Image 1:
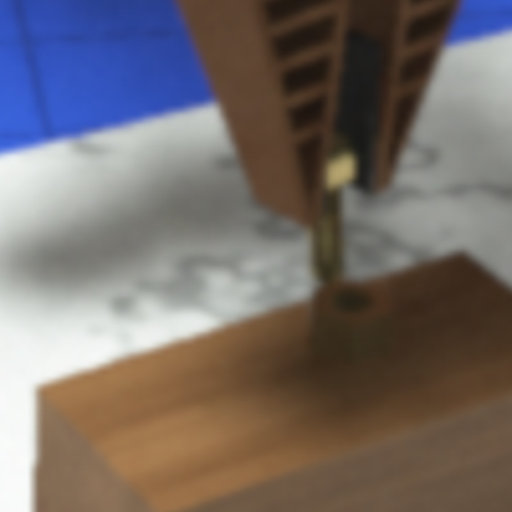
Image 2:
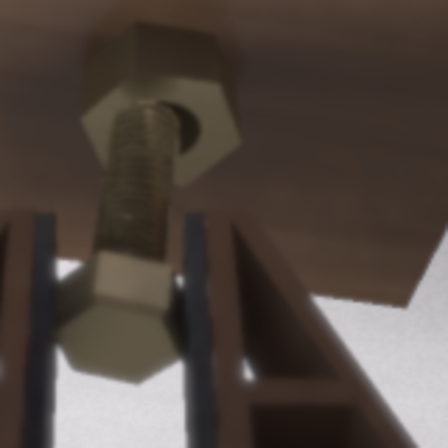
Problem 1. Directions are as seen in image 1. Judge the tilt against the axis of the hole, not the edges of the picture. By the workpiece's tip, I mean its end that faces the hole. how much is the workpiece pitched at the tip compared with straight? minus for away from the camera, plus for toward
-4.4°

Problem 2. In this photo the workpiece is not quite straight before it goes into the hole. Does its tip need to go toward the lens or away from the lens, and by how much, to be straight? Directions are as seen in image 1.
Toward the lens, 4.4°

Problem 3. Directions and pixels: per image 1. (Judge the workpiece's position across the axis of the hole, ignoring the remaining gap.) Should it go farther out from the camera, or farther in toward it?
Farther in toward the camera, 1.8 mm.

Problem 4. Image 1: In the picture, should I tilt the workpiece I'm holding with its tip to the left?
Yes

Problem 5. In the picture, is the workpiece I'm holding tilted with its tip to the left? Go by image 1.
No

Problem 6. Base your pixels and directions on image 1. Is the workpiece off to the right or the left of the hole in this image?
The left

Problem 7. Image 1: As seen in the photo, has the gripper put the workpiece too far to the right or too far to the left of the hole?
It has put it too far to the left.
